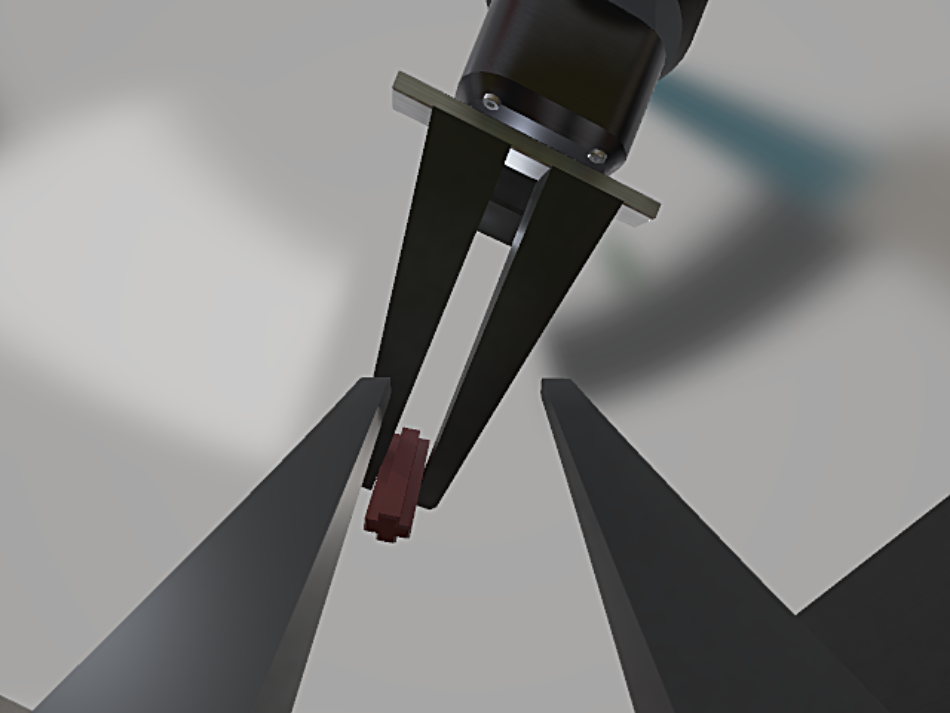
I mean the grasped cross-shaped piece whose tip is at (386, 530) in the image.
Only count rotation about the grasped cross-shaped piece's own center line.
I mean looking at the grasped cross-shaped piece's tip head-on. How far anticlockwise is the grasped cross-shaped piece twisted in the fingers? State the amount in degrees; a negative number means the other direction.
13
